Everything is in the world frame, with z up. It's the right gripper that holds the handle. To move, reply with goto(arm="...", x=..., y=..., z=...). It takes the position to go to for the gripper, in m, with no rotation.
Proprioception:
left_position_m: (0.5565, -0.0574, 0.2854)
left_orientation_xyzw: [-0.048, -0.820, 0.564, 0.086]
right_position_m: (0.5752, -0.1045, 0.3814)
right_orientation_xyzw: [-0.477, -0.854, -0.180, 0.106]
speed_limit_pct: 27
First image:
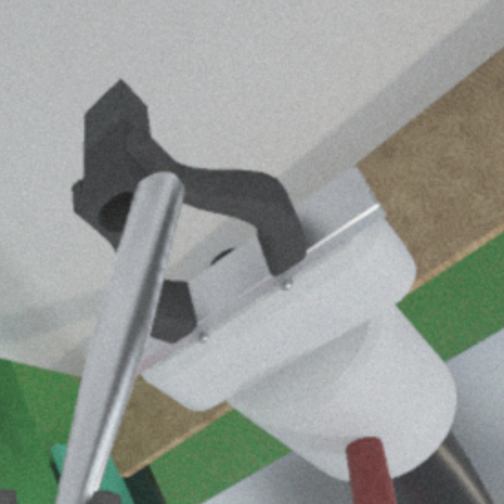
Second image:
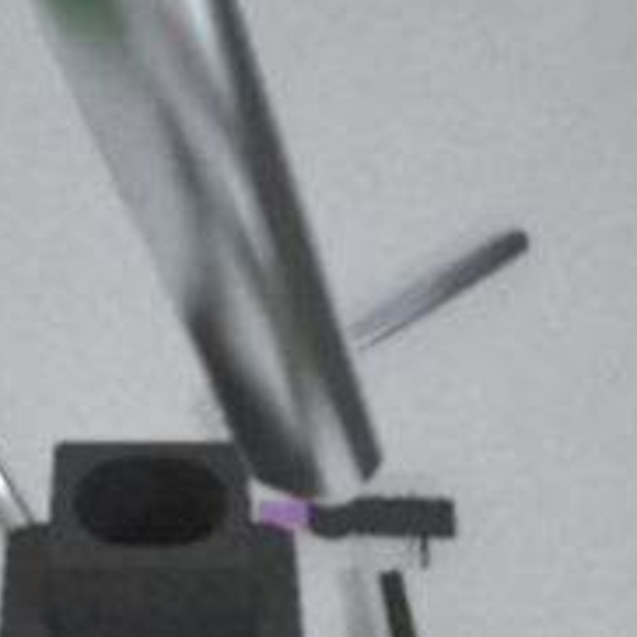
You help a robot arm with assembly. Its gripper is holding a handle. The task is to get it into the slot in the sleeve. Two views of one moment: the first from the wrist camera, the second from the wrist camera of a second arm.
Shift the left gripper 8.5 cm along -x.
goto(arm="left", x=0.4715, y=-0.0574, z=0.2854)
